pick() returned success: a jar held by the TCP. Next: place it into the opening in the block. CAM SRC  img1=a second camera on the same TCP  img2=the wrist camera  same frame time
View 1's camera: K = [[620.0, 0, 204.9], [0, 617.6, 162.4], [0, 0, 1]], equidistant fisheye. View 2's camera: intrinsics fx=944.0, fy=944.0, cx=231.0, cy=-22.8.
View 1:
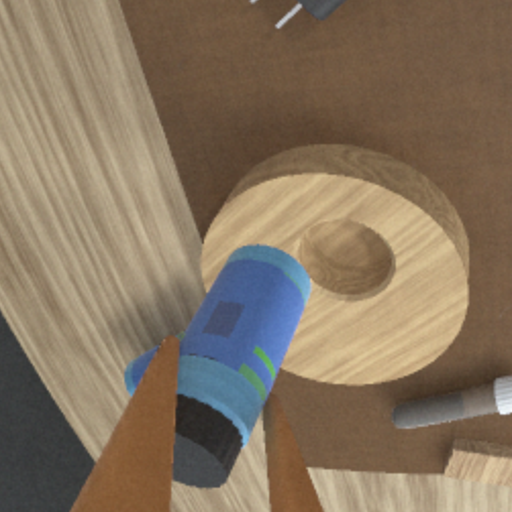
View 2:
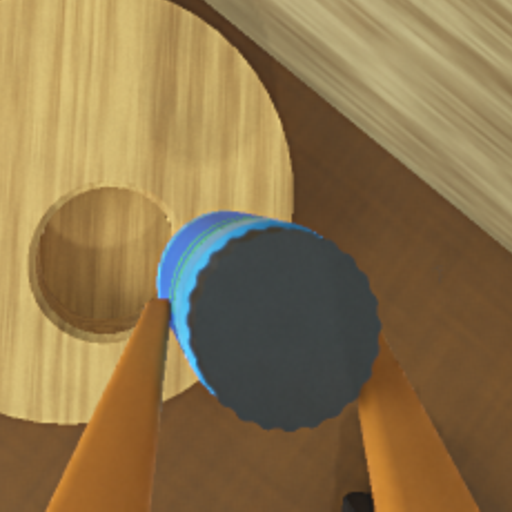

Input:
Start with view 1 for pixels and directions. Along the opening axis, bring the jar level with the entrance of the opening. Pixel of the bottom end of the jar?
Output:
(293, 221)
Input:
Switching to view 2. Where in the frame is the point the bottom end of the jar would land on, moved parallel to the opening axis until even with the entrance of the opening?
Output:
(206, 257)
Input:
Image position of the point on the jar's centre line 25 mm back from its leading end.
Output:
(238, 290)
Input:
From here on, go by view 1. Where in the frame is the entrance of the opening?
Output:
(343, 261)
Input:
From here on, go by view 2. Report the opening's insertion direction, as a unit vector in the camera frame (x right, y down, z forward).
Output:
[-0.14, 0.15, 0.98]
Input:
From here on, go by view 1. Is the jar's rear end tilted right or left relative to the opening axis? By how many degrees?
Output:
1° left
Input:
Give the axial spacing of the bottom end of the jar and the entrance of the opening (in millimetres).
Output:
34.5
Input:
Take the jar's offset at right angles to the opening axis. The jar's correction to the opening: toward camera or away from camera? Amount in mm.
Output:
Away from camera, 10.6 mm.
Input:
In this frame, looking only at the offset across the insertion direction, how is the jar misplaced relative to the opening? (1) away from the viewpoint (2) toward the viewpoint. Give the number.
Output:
2
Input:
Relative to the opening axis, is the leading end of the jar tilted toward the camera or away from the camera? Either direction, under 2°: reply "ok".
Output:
toward
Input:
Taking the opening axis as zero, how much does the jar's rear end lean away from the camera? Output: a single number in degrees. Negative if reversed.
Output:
4
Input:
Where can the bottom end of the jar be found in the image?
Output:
(269, 275)
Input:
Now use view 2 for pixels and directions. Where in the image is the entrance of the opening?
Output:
(108, 260)
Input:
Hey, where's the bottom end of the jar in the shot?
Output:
(223, 278)
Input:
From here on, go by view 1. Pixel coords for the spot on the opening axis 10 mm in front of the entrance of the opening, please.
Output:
(338, 277)
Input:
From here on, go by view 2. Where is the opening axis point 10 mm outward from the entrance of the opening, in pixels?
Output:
(108, 266)
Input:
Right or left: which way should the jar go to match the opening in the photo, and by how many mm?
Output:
Left, 26.7 mm
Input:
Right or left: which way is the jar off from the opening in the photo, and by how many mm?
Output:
Right, 26.7 mm
